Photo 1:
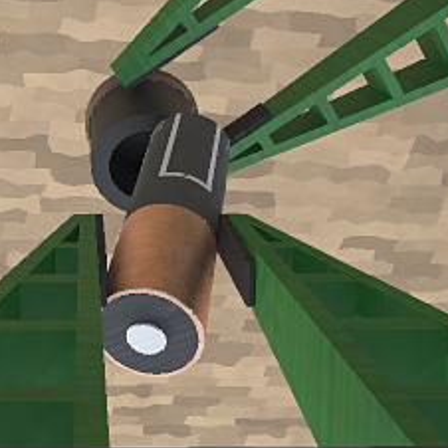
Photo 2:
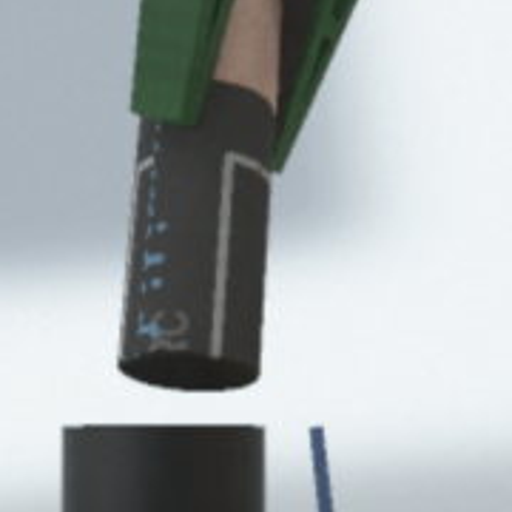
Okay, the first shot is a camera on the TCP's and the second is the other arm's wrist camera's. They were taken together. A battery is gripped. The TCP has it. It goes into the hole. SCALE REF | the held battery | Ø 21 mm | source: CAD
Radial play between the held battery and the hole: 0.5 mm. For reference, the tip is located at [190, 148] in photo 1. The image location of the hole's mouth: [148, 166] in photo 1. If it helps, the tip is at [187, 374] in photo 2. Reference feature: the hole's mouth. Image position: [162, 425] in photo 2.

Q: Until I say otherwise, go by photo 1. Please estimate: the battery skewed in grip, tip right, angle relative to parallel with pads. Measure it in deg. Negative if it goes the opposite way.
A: 13.5

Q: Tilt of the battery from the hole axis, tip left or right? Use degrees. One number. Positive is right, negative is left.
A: 13.5

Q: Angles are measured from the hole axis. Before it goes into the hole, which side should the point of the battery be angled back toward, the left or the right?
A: It should be angled back toward the left.

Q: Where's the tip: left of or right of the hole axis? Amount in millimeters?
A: 11.8 mm right

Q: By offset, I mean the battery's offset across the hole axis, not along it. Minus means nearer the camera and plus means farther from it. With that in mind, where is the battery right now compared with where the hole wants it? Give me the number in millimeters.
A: -7.1 mm

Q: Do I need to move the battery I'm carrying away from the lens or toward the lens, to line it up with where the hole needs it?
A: I need to move it away from the lens.
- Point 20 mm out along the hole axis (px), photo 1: [154, 205]
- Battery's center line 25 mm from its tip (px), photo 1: [178, 200]
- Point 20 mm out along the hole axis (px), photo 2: [161, 299]
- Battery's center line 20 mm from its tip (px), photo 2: [197, 247]
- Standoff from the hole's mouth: 7.2 mm
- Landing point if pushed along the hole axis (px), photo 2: [188, 423]
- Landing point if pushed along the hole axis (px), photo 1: [186, 135]
